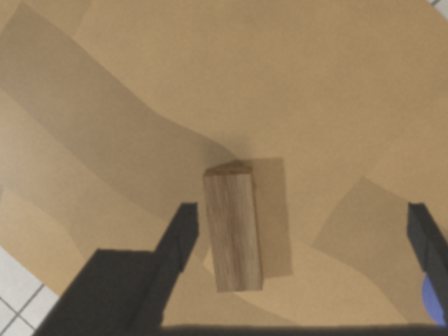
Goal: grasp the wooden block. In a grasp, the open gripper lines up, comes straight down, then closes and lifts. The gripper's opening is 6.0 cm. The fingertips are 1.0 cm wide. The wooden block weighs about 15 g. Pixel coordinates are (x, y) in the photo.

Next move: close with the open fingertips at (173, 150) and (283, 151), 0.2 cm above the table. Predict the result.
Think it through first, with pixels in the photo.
Way in: clear.
Between the pads: nothing. They close 0.4 cm to the side of it.
Answer: The fingers miss it, and close on air.
